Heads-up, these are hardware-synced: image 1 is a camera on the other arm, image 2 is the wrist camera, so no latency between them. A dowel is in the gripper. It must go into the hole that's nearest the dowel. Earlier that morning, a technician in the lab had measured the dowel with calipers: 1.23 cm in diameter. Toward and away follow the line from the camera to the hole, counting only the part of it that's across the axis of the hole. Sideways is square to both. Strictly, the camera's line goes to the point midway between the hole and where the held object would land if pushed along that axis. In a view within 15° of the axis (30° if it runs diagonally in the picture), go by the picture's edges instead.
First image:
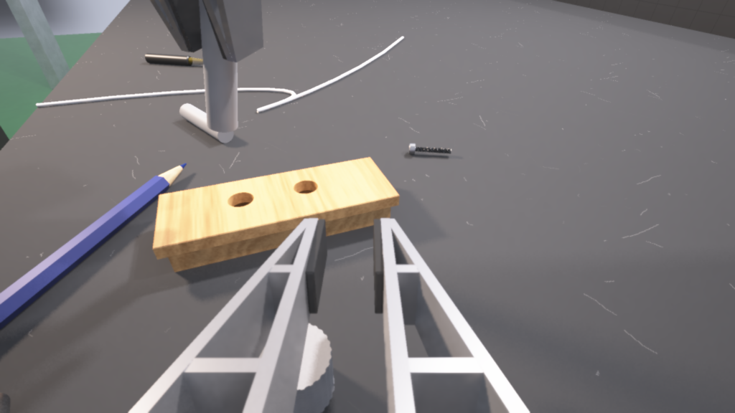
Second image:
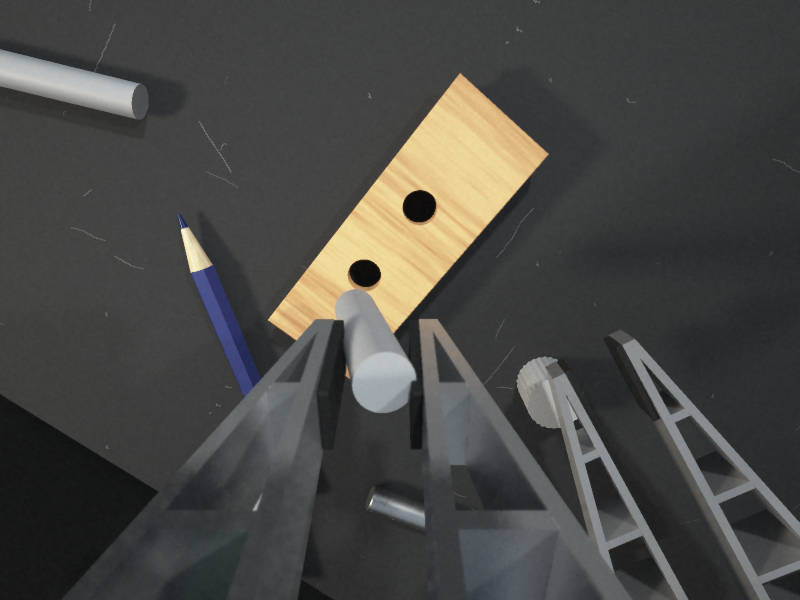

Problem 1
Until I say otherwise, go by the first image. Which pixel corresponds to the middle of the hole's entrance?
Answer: (240,199)

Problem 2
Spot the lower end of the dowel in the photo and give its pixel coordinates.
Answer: (222,125)

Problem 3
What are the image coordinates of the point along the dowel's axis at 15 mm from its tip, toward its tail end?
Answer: (221,91)

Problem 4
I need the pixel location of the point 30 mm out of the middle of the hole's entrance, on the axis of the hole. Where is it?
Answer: (227,144)

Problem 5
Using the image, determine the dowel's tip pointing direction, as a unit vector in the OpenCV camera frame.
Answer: [-0.21, 0.77, 0.61]

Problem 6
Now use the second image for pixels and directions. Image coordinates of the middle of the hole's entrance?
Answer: (364,275)

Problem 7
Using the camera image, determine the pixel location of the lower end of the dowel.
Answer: (355,309)

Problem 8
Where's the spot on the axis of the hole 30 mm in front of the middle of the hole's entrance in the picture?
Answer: (357,299)

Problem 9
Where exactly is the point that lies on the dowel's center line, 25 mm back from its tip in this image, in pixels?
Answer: (364,332)

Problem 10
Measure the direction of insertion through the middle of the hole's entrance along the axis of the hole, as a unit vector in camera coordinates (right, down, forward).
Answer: [0.00, -0.31, 0.95]

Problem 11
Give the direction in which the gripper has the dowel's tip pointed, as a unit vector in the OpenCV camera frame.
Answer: [-0.18, -0.22, 0.96]

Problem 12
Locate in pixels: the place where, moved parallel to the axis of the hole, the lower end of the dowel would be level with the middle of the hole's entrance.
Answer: (364,275)

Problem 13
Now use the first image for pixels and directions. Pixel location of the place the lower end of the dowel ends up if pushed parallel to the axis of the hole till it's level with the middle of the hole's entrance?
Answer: (240,199)

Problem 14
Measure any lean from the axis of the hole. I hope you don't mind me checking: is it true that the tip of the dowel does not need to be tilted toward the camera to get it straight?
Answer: No

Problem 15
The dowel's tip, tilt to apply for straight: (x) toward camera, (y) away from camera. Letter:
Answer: x

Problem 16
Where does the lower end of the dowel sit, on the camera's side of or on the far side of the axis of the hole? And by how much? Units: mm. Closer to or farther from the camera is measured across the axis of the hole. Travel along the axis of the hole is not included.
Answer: 0 mm

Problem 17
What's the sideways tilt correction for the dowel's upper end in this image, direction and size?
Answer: Left, 10°

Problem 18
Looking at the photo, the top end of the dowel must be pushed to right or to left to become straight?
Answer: left
